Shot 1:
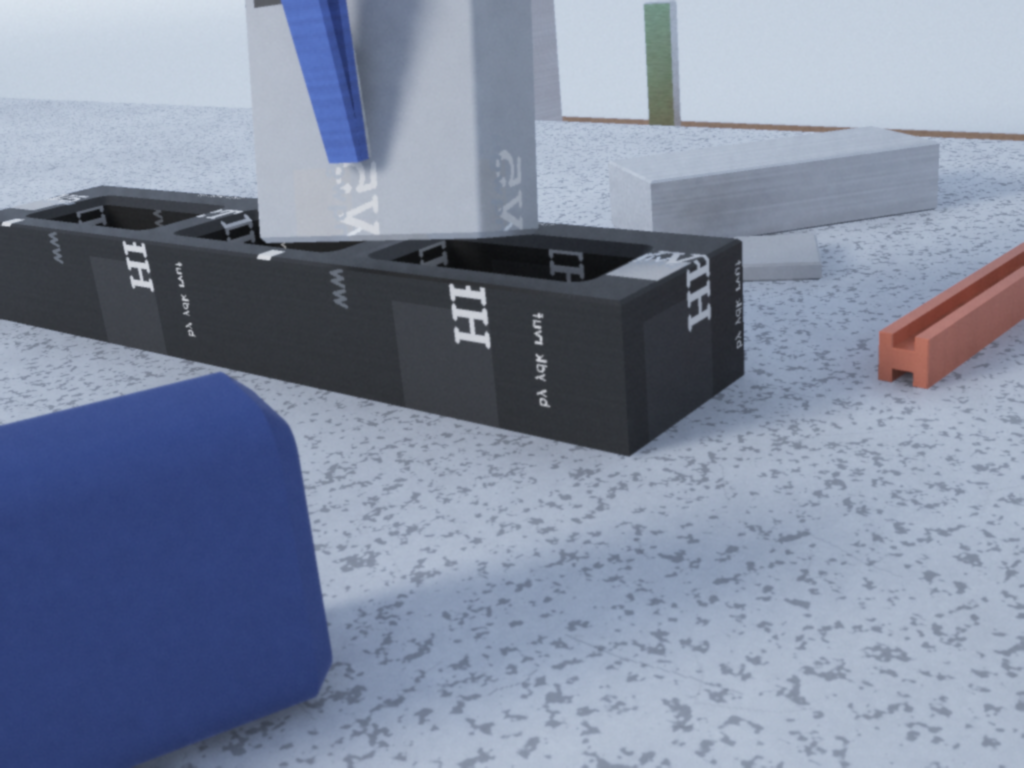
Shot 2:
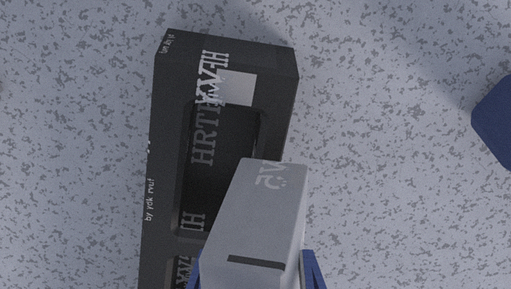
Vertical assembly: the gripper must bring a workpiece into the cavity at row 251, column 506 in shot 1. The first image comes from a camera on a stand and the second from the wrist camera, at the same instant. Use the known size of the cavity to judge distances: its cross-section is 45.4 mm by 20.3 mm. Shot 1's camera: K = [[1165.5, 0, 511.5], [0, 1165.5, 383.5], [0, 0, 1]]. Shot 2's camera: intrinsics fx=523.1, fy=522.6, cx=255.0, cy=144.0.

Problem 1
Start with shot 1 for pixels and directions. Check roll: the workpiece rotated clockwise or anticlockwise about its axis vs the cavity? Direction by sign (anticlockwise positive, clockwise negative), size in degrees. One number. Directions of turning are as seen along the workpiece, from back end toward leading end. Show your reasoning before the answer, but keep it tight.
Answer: Across its leading end, its midline runs from [298, 240] to [508, 236]
Matched to the cavity, that would run from [311, 239] to [496, 236]
So it's rolled about 9° anticlockwise
Final answer: 9
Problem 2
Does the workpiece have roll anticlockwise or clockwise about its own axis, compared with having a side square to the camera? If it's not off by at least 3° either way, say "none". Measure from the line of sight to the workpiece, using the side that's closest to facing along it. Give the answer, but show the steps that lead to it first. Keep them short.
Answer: Across its leading end, its midline runs from [298, 240] to [508, 236]
Square to the camera, that would run from [269, 243] to [523, 233]
So it's rolled about 34° clockwise
Final answer: Clockwise
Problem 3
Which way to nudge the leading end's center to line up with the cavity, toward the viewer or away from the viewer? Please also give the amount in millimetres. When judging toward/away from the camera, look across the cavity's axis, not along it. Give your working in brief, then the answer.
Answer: Shot 1: leading end at [397, 238], cavity at [506, 251]
Shot 2: leading end at [273, 220], cavity at [216, 177]
Let g be the gap along the axis, d the offset away from shot 1's camera, and s the offset to the right in shot 1
s ≈ -18.4 mm
In shot 1 it looks 3.9 mm out along the axis: 0.97 g + 0.25 d + 0.01 s = 3.9
In shot 2 it looks 18.3 mm across the axis (right is positive): -0.77 d - 0.63 s = 18.3
Solving: g = 6.5 mm, d = -8.7 mm
Final answer: Away, 8.7 mm
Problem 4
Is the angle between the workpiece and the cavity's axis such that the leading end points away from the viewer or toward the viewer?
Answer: Toward
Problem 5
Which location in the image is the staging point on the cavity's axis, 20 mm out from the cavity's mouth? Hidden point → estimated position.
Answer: [496, 138]
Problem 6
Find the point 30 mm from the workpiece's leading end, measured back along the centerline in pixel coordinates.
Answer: [388, 54]
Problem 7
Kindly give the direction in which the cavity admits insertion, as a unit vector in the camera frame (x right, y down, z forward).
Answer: [0.09, 0.93, 0.35]
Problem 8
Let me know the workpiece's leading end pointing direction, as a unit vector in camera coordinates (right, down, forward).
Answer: [0.03, 0.99, 0.15]
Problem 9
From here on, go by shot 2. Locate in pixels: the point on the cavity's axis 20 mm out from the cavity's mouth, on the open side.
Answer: [212, 218]
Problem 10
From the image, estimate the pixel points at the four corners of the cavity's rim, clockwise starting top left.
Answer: [191, 105], [263, 115], [239, 239], [176, 231]
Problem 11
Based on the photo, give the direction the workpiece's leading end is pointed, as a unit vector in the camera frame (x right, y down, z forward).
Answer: [0.21, -0.53, 0.82]
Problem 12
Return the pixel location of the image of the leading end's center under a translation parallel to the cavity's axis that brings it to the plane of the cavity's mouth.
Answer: [272, 207]
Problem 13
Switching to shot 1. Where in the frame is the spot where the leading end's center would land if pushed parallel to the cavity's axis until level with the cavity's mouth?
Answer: [402, 275]
